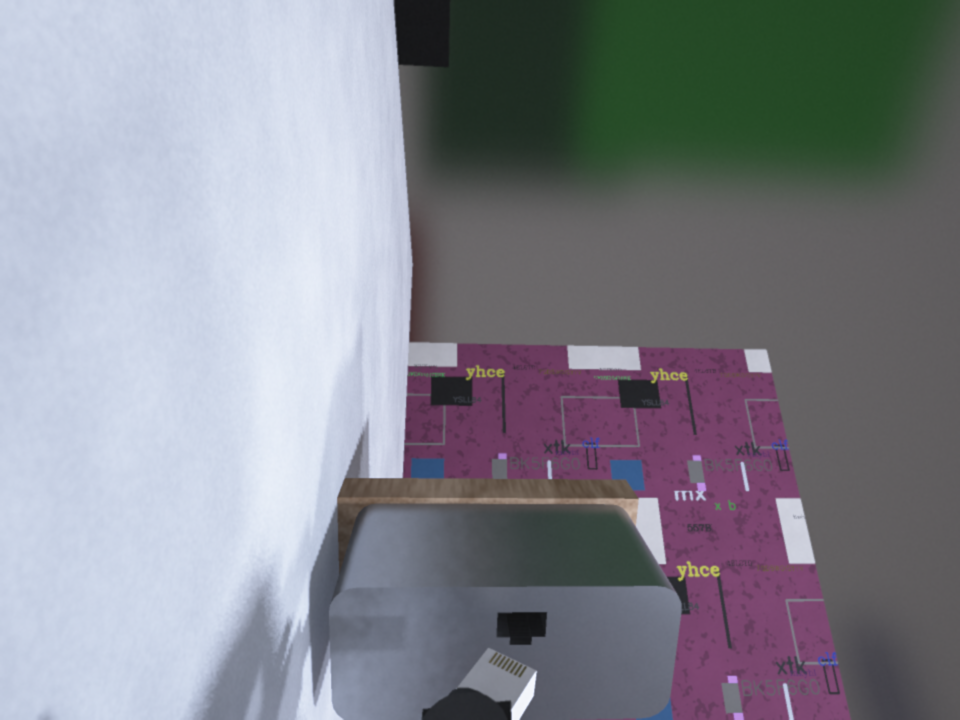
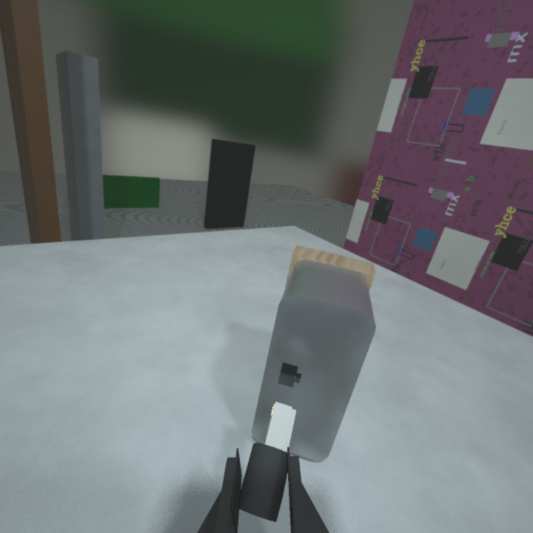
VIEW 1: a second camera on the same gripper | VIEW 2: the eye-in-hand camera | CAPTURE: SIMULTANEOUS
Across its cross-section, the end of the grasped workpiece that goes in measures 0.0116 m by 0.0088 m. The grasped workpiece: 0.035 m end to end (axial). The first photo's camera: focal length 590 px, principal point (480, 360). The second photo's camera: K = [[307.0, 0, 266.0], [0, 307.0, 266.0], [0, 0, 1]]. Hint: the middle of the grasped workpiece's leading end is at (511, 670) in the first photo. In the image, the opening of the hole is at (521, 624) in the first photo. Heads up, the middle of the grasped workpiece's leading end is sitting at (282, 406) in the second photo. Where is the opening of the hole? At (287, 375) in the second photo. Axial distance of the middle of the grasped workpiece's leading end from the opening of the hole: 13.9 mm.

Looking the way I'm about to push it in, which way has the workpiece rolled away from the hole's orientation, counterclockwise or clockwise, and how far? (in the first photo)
Clockwise, 3°.
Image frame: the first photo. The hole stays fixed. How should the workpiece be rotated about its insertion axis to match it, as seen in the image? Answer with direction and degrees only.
counterclockwise 3 degrees
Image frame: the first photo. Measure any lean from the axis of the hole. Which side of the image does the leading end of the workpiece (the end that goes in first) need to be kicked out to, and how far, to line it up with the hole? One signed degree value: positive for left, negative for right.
32°
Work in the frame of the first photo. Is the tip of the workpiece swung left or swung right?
It's swung right.
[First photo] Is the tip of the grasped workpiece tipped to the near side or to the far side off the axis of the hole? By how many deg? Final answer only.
far side, 7 degrees
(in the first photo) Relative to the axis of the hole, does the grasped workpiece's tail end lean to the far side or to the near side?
near side
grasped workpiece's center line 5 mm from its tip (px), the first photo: (500, 686)
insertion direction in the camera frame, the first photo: [-0.06, -0.24, 0.97]
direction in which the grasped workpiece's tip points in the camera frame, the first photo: [0.49, -0.19, 0.85]
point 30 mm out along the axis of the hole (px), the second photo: (274, 433)
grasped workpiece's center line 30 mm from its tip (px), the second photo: (260, 497)
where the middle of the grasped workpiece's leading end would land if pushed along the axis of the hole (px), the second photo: (287, 382)
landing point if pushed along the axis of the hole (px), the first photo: (504, 627)
